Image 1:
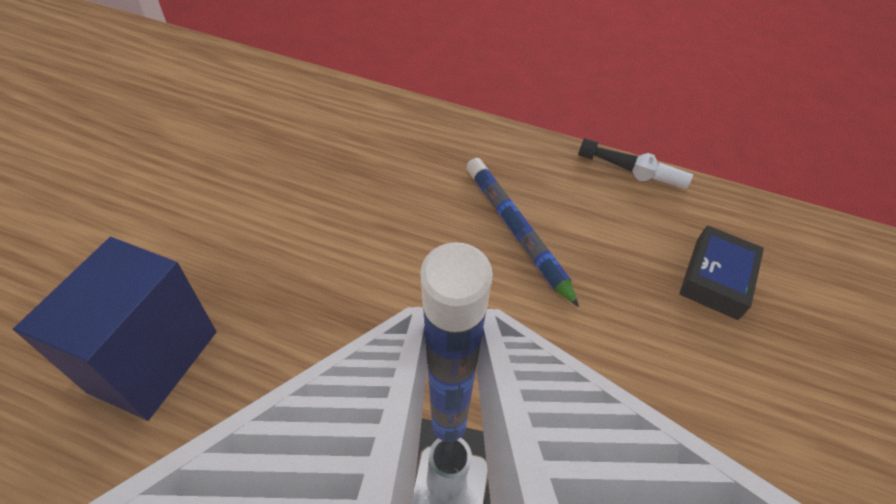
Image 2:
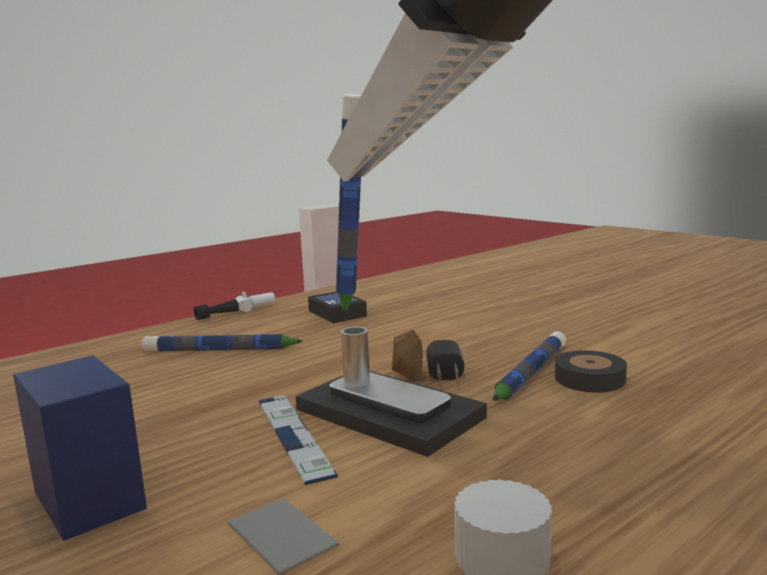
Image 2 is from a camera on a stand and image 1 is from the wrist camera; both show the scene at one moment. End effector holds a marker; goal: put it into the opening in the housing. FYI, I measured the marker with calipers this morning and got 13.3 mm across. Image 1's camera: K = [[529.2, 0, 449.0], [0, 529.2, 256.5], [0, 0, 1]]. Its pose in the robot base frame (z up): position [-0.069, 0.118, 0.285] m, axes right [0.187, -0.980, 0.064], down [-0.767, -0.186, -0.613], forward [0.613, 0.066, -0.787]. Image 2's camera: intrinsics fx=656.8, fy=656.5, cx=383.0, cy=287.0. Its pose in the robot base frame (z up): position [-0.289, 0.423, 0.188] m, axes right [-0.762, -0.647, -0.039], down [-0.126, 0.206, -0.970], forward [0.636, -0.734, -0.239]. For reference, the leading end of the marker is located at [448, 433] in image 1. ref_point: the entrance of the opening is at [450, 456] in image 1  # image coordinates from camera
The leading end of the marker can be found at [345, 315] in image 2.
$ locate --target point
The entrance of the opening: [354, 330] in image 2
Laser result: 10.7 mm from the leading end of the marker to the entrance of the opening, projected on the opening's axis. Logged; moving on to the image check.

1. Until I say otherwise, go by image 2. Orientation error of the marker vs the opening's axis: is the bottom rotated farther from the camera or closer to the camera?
farther
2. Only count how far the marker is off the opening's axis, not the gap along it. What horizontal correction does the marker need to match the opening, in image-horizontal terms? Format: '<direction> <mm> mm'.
right 6 mm
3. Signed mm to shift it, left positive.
-6 mm
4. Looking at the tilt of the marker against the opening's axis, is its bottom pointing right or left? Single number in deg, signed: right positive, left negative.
-5
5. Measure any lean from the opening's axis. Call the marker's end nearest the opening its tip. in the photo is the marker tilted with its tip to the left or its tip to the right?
left
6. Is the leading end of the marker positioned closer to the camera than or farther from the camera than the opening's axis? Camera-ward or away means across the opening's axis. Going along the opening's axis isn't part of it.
farther
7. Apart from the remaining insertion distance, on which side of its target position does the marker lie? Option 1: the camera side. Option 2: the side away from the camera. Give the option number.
2
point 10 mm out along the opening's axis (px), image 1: [451, 448]
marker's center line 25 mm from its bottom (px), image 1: [449, 419]
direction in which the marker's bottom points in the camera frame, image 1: [-0.01, 0.50, 0.87]
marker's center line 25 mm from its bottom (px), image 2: [346, 280]
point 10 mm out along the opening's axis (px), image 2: [353, 316]
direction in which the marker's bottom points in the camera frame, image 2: [-0.06, 0.94, 0.35]
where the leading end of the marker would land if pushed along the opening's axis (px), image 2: [345, 330]
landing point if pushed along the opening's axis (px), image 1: [446, 442]
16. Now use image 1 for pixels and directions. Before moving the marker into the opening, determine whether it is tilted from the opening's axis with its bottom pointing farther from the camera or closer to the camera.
farther
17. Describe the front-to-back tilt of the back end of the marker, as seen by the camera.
Leaning toward the camera
